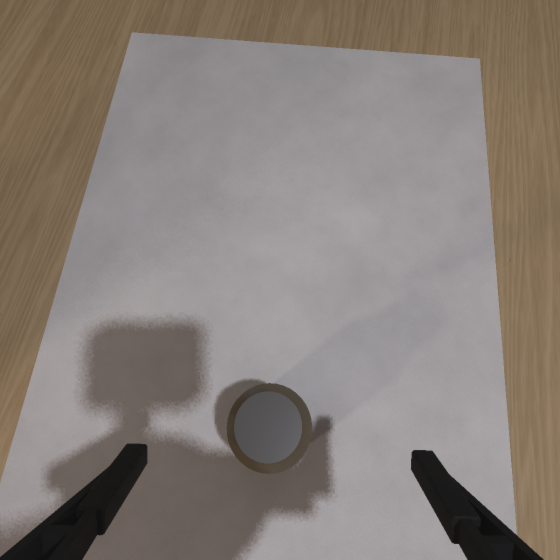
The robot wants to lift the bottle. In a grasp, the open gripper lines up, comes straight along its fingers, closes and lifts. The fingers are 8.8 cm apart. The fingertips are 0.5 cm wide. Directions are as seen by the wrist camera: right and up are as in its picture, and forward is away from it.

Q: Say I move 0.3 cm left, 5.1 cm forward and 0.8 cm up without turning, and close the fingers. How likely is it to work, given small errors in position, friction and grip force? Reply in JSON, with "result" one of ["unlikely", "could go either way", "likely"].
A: {"result": "could go either way"}
